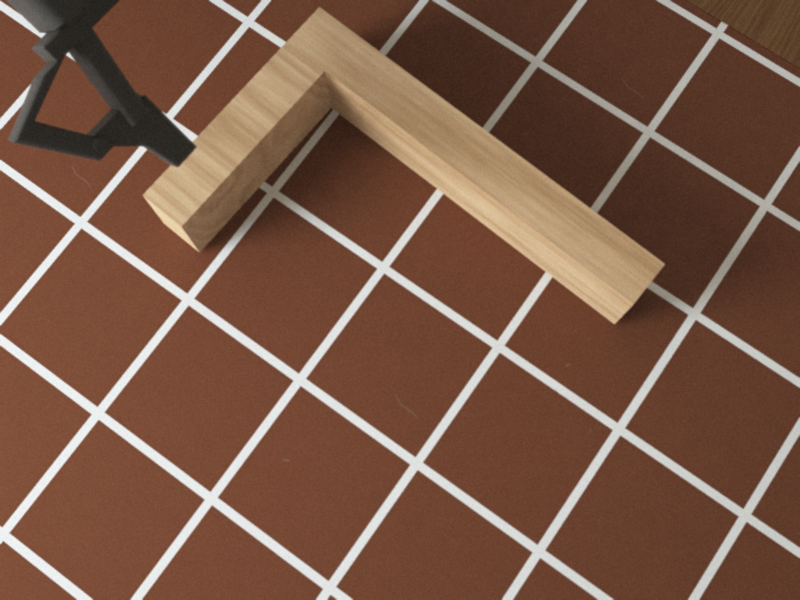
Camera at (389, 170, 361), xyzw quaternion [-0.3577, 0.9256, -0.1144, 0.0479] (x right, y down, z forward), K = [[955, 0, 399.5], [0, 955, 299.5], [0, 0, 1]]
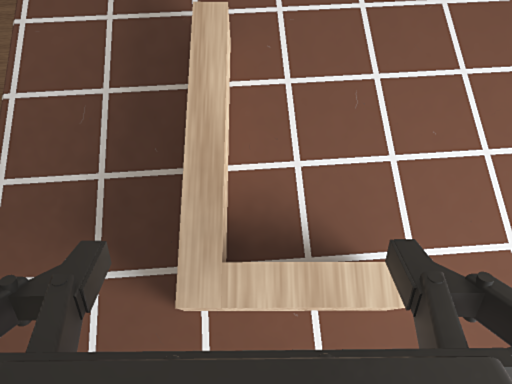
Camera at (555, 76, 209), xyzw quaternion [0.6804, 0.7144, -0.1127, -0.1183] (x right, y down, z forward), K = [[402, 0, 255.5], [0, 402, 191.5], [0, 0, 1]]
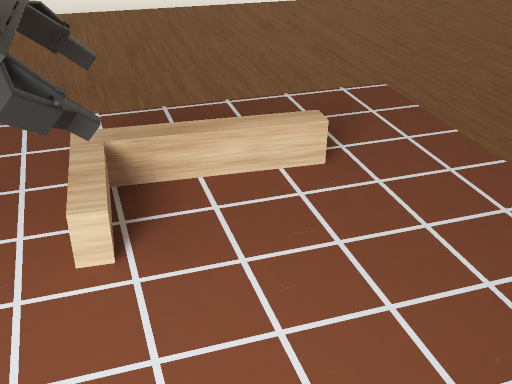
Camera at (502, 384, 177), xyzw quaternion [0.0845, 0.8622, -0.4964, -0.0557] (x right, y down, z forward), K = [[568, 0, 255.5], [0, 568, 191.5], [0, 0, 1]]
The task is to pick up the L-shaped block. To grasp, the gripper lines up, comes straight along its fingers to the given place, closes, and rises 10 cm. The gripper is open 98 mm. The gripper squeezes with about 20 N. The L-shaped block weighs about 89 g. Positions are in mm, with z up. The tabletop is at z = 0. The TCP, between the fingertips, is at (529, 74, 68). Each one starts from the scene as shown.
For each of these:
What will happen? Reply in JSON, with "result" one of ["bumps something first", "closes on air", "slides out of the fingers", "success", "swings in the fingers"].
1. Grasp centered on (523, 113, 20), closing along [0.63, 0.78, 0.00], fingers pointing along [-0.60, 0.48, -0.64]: {"result": "bumps something first"}
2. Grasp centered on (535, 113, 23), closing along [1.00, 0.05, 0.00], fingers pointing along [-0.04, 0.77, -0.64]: {"result": "success"}
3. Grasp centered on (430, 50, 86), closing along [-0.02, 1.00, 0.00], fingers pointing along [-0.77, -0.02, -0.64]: {"result": "closes on air"}
